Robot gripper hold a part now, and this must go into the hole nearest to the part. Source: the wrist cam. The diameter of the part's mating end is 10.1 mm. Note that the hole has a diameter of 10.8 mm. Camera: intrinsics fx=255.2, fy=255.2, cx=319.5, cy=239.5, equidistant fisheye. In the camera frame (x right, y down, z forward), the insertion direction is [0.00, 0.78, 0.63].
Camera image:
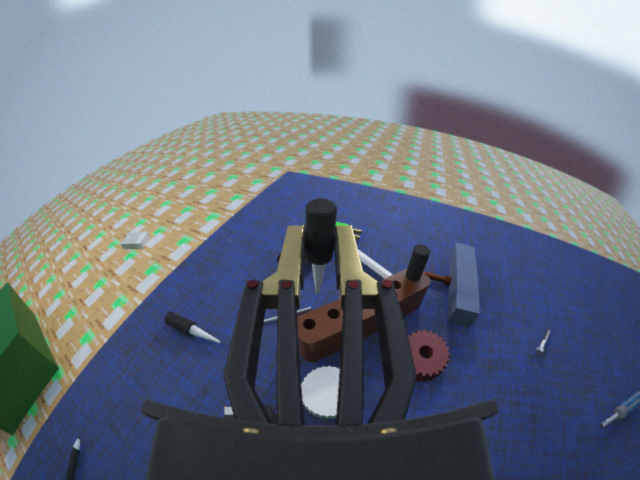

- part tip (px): [317, 293]
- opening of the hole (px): [309, 324]
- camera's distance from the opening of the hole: 21.4 cm
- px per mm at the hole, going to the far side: 1.0
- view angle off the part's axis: 39°
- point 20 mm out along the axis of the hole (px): [308, 310]
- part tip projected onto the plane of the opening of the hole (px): [317, 324]
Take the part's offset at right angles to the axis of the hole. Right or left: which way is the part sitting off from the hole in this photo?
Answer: right
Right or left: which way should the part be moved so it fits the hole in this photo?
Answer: left
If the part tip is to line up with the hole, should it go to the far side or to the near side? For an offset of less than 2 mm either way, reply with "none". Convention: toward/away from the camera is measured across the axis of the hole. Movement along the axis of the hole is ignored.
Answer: none
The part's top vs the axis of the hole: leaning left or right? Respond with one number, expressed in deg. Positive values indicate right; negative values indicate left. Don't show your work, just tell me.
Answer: 2
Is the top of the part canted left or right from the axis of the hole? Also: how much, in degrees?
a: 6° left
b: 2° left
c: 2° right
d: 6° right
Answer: c
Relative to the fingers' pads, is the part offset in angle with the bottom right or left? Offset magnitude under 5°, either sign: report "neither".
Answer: neither
